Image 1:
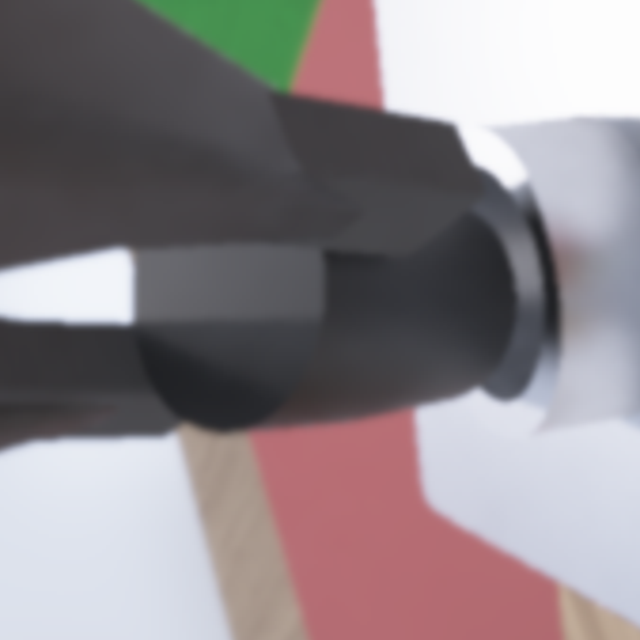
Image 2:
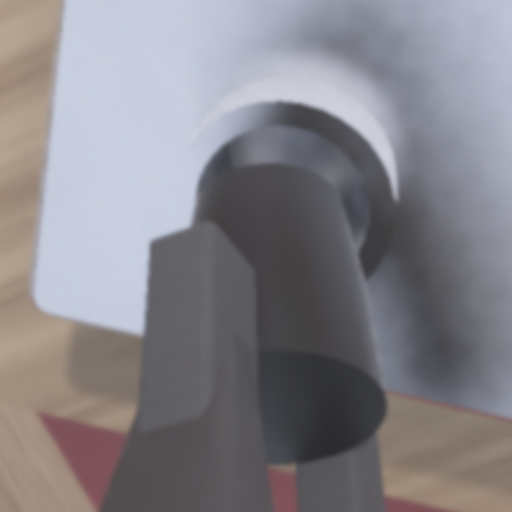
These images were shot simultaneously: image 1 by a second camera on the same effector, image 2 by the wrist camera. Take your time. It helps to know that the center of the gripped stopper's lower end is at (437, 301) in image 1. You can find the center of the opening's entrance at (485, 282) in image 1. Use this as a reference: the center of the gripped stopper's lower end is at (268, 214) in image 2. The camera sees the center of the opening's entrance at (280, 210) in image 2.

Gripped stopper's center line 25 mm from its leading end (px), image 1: (249, 291)
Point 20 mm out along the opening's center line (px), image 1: (291, 313)
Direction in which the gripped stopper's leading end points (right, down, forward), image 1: [0.73, 0.07, 0.68]
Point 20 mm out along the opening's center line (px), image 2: (261, 275)
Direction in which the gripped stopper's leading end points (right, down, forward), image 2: [0.00, -0.71, 0.70]
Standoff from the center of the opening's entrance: 4.7 mm
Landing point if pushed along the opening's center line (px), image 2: (272, 200)
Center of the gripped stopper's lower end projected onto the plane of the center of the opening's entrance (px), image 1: (482, 294)
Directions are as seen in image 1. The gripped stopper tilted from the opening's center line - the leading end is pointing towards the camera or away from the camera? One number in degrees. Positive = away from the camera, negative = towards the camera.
+27.4
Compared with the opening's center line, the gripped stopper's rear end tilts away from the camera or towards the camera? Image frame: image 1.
Towards
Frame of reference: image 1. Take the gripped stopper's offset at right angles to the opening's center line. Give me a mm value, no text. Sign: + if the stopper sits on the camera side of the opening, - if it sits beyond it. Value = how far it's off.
-1.2
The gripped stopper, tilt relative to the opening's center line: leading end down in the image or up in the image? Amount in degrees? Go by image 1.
Down, 7.9°
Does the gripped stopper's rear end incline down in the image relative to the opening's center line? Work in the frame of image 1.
No
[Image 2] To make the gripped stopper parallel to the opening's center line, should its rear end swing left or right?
Left
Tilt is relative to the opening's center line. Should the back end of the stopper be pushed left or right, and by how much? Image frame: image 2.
Left, 15.0°
